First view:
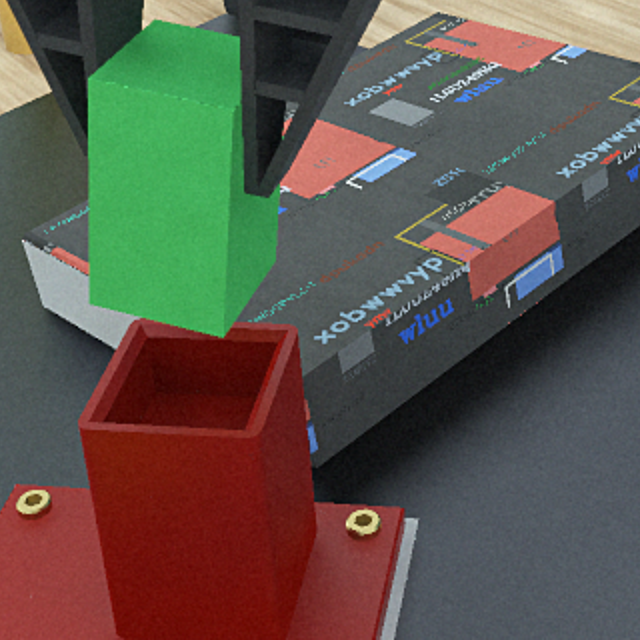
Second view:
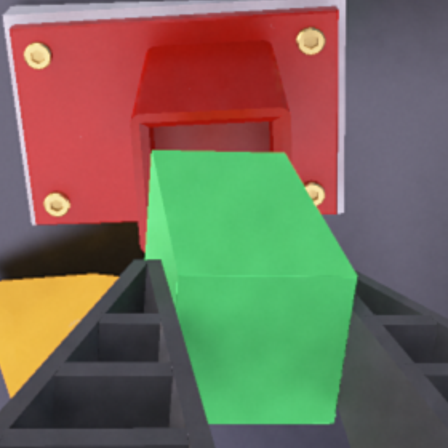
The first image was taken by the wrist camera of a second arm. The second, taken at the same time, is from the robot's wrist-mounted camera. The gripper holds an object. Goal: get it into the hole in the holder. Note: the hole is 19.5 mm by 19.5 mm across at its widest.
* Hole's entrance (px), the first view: [192, 374]
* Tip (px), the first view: [185, 282]
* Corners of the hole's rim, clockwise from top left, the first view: [146, 329], [277, 335], [243, 423], [100, 416]
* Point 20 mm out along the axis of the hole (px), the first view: [175, 252]
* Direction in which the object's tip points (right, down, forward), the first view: [-0.11, 0.89, 0.44]
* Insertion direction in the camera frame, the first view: [0.03, 0.90, 0.44]
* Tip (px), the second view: [213, 212]
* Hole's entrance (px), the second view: [213, 184]
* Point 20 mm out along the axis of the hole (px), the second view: [214, 246]
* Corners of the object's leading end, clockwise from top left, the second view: [151, 149], [284, 152], [270, 270], [144, 268]
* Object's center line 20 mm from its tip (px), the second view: [237, 285]
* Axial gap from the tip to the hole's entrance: 14 mm
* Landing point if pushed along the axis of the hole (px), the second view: [212, 172]
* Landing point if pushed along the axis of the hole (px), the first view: [196, 364]
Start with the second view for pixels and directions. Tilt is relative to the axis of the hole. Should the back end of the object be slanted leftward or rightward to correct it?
It should be slanted leftward.
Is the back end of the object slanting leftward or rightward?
It slants rightward.
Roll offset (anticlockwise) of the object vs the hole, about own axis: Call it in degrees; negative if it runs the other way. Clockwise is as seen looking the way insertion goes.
-7
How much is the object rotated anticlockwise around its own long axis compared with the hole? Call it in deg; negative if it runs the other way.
-7
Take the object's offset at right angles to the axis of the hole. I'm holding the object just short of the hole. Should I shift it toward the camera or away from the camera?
I should shift it away from the camera.
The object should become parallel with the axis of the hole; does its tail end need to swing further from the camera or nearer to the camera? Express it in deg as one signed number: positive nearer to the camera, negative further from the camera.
-1
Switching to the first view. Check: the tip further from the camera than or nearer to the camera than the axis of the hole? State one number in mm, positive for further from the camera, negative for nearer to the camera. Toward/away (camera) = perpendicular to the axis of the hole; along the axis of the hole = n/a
+2
